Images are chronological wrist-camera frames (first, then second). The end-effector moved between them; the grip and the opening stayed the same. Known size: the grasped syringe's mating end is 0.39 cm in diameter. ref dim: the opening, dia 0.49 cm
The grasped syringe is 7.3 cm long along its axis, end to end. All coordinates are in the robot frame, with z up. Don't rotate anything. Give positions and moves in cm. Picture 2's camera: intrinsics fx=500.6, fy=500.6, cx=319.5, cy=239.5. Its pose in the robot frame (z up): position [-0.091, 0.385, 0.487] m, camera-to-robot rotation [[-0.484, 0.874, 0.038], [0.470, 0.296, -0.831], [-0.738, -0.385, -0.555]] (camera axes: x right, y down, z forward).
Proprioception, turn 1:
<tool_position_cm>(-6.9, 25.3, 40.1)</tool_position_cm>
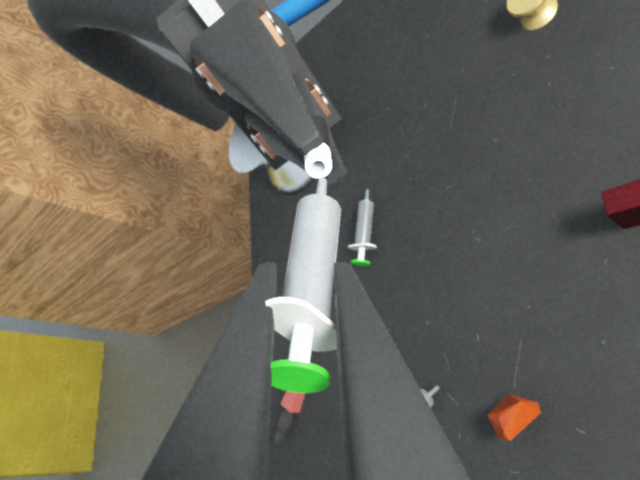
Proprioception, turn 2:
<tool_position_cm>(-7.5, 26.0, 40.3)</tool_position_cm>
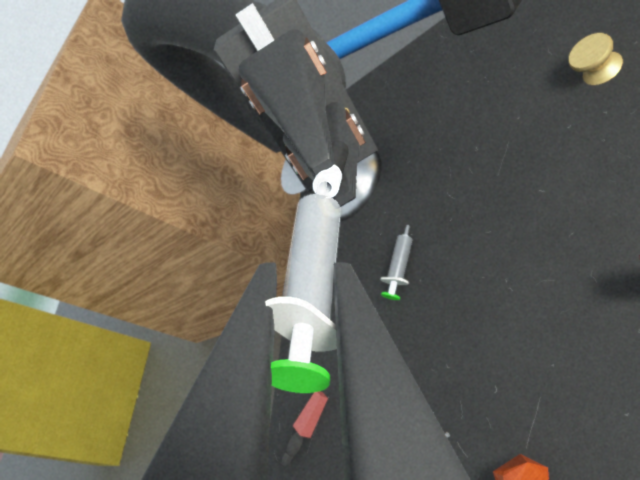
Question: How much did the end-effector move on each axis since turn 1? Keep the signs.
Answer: (-0.6, 0.7, 0.2)
